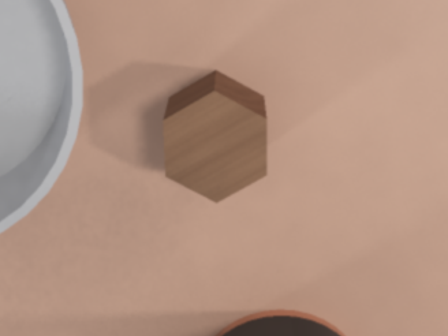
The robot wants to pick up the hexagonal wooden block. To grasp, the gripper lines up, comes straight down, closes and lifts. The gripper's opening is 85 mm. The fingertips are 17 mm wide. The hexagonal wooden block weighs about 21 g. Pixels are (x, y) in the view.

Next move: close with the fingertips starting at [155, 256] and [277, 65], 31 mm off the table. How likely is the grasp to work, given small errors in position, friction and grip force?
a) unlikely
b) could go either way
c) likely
b
